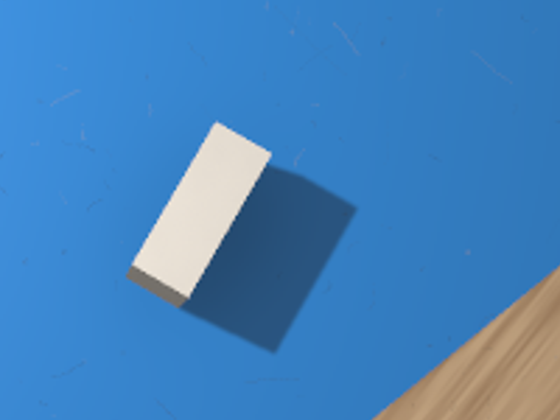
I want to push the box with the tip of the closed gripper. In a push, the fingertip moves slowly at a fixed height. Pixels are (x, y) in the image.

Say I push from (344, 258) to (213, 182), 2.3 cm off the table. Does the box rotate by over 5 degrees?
Yes
